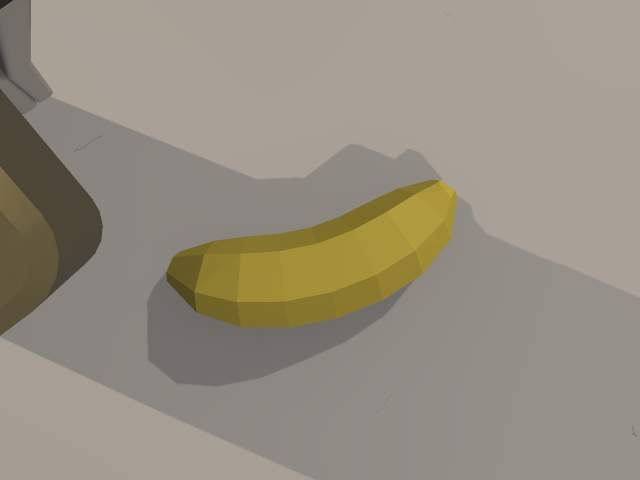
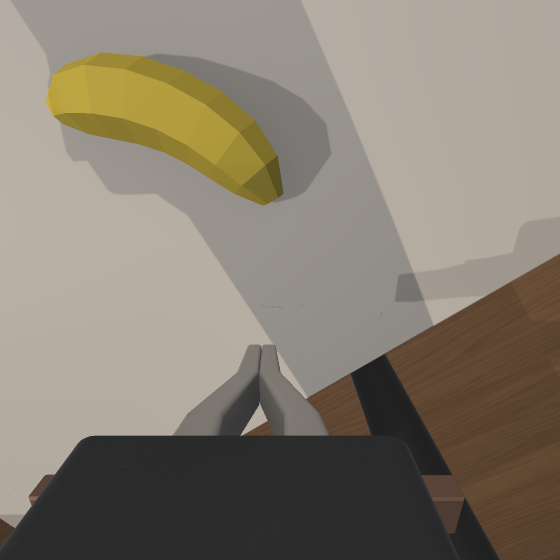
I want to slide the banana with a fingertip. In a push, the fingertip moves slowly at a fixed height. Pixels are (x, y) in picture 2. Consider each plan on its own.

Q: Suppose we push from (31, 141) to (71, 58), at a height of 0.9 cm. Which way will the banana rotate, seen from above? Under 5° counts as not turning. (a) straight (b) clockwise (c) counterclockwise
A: b

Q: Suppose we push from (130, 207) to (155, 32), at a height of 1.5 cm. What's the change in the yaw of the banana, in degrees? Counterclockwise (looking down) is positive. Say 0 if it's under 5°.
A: -55
